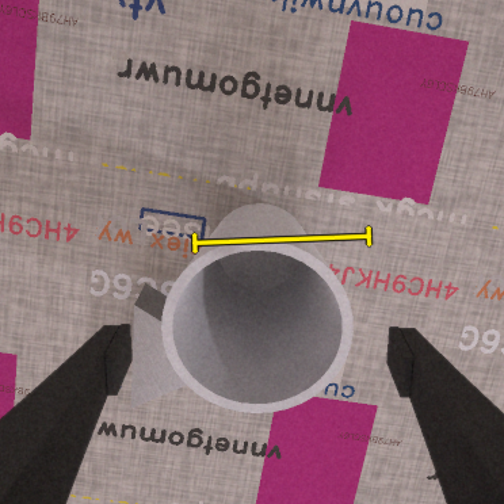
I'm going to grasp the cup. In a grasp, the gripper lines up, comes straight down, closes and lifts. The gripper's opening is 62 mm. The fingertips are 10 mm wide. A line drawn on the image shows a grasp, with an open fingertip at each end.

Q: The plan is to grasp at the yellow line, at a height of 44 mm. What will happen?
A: A finger hits the cup on the way in.
